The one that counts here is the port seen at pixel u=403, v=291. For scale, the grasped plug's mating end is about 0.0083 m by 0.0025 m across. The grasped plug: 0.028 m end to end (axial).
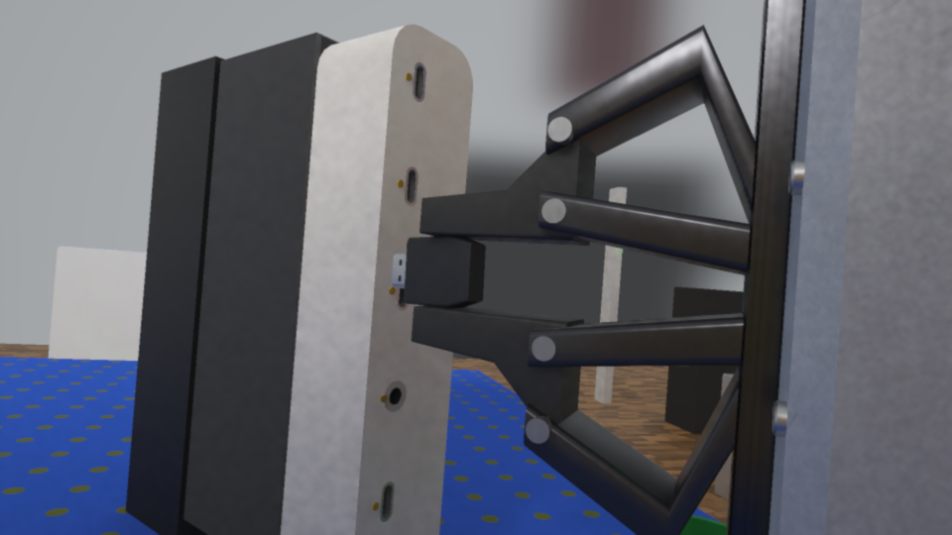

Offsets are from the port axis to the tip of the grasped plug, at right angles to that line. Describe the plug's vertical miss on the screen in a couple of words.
Too far up

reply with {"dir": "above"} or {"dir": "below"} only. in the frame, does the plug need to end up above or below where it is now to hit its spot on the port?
{"dir": "below"}

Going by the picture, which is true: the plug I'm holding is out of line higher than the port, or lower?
higher

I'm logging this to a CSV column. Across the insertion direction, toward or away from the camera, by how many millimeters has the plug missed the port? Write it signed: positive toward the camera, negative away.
12

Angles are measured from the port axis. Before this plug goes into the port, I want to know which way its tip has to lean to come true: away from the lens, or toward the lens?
Toward the lens

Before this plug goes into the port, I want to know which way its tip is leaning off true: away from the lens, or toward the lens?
Away from the lens

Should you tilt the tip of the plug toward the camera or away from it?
toward

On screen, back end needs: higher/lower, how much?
Lower, 2°

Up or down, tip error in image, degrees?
Down 2°

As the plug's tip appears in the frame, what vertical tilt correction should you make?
Tip tilted up
